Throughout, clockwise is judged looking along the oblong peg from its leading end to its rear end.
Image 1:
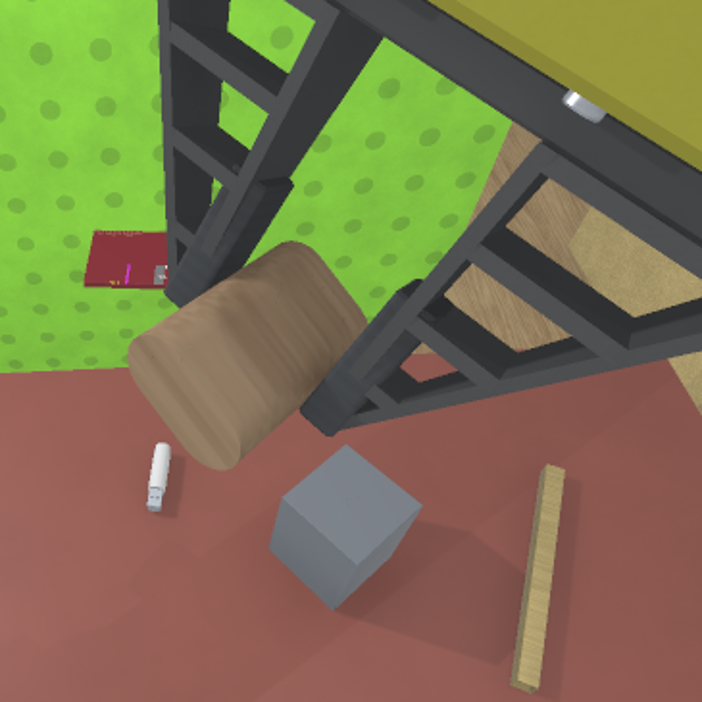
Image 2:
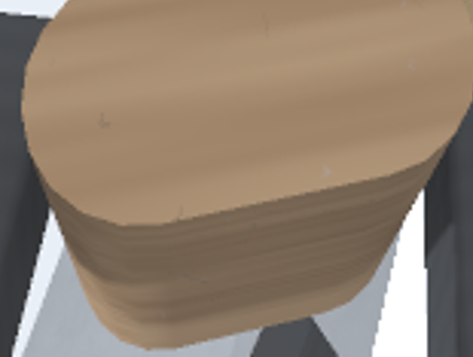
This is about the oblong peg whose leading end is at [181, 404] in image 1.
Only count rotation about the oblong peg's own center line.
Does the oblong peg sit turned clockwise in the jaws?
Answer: yes
